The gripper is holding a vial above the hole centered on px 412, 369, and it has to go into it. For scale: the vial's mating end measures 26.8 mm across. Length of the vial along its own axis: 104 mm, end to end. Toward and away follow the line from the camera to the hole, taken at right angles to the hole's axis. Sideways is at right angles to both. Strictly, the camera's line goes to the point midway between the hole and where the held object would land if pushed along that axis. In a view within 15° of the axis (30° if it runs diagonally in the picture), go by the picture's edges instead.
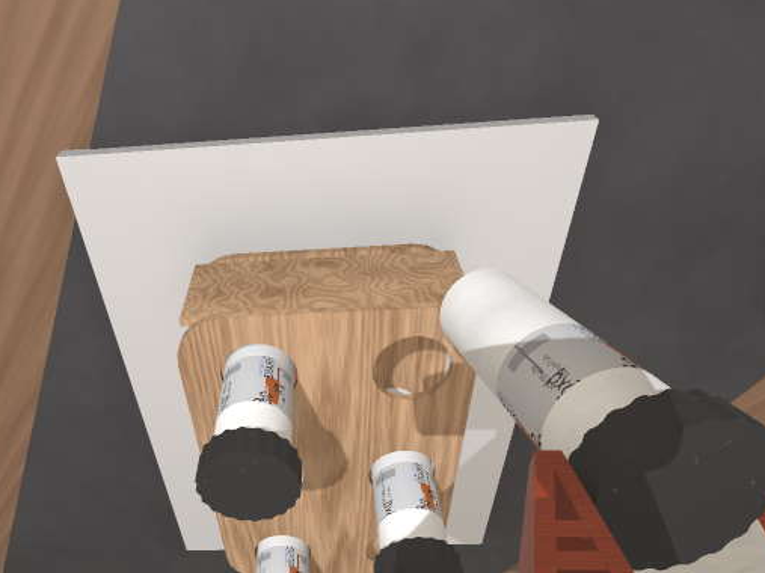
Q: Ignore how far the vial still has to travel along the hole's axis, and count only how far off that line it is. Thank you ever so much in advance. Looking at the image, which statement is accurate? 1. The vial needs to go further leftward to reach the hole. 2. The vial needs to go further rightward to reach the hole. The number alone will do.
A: 1
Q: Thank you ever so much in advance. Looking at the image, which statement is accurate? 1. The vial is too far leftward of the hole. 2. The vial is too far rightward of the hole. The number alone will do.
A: 2
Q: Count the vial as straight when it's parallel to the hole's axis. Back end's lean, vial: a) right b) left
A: a
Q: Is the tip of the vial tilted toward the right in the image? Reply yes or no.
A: no
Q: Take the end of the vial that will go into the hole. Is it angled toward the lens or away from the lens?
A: Away from the lens
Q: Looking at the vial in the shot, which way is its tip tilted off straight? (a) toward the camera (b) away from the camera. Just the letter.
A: b
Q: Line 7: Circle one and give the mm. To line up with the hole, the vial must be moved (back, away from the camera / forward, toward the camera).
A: Back, away from the camera, 22.7 mm
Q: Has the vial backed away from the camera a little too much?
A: No
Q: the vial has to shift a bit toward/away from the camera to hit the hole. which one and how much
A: away, 22.7 mm
